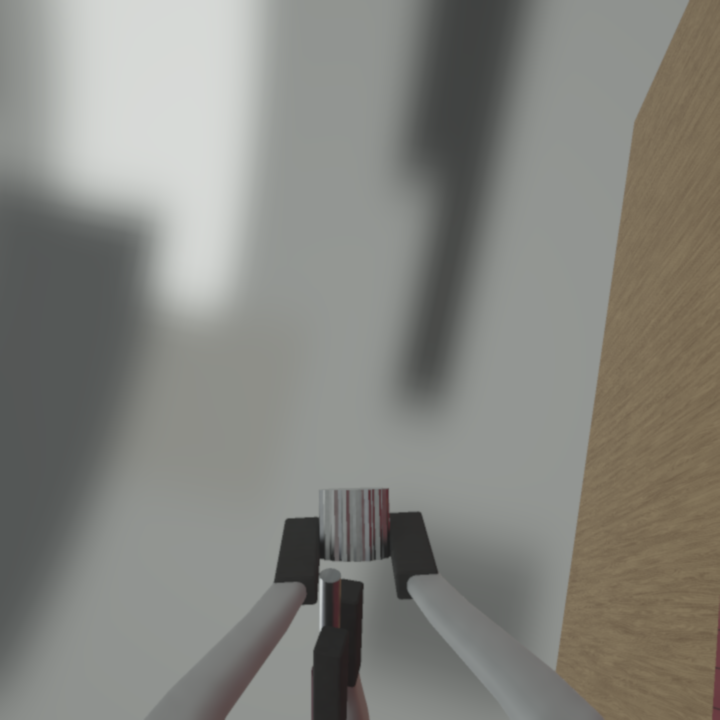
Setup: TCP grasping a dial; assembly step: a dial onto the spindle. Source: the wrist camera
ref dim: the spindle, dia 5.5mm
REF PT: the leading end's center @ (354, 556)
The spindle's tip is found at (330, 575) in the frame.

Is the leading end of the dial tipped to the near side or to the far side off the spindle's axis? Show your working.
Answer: If it were straight, the dial would be seen about 53° from end-on
It's seen about 83° from end-on
Its back end leans 83 - 53 = 30° to the far side, so its leading end points to the near side
=> Near side
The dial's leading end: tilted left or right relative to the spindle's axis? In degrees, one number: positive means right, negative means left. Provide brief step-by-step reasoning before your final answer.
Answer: Leading end at (354, 556)
10 mm back along its center line: (354, 515)
If it were straight, that would be at (355, 522)
The difference has a component of 1.5 px left
At about 4.06 px/mm, that's 1.5 / 4.06 = 0.4 mm
Its back end leans asin(0.4 / 10) = 2° that way, so its leading end points right
=> 2
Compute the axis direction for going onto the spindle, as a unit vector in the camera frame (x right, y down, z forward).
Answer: [-0.03, 0.94, 0.33]
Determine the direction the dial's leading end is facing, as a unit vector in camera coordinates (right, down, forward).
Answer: [0.02, 0.98, -0.17]
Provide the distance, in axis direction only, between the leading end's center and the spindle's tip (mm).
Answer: 5.3 mm
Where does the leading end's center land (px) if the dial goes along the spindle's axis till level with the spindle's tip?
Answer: (354, 574)
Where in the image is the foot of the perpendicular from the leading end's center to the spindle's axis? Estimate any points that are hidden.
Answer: (330, 557)
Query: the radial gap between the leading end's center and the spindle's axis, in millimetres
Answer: 6.0 mm
